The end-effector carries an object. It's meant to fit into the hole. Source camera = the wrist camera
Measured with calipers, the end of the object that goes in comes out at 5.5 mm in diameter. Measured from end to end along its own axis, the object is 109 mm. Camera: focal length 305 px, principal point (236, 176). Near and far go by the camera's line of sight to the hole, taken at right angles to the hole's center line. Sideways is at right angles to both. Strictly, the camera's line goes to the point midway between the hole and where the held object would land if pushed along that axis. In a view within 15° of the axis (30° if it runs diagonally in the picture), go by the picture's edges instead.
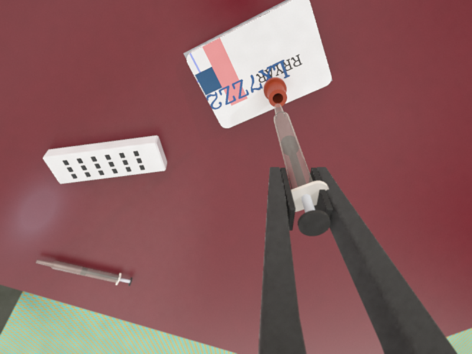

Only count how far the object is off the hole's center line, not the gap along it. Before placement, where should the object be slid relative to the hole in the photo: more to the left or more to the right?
It should be slid more to the right.
